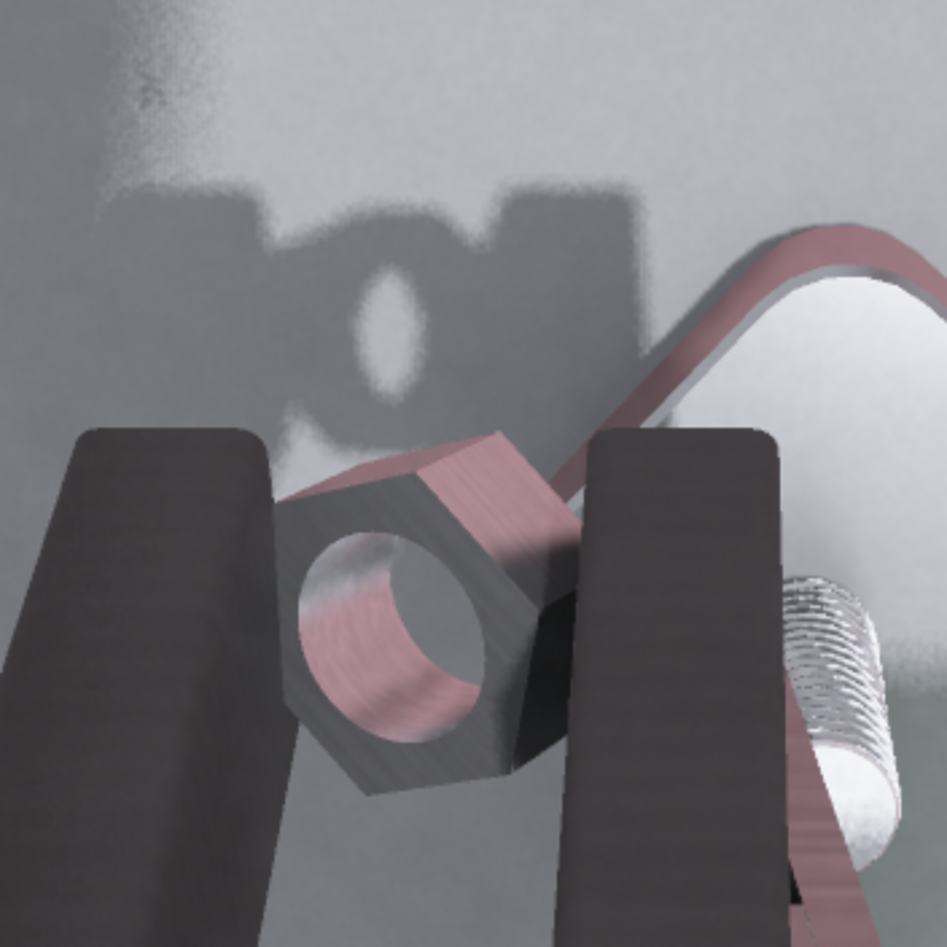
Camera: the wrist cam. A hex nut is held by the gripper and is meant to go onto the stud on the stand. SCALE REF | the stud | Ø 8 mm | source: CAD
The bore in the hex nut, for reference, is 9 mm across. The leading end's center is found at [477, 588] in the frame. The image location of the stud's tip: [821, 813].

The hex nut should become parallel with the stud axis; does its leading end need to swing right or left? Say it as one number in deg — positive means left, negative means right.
27

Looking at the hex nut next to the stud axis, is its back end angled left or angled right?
Left

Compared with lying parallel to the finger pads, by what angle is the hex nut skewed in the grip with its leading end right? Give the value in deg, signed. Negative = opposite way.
26

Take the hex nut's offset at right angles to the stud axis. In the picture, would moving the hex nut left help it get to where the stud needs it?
No

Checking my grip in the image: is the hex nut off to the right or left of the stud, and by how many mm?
Left, 16 mm

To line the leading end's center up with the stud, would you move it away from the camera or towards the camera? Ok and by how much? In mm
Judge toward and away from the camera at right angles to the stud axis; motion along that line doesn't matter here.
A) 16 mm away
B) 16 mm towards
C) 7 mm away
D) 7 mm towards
A

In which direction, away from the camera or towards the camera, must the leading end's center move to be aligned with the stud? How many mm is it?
Away, 16 mm
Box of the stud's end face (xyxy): [743, 743, 899, 882]
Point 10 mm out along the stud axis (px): [830, 915]
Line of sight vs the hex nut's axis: 37°
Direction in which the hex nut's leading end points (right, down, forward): [0.44, -0.28, 0.85]
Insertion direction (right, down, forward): [-0.01, -0.36, 0.93]
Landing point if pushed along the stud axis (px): [497, 500]
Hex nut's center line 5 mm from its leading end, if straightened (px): [467, 635]
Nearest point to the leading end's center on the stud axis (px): [831, 924]
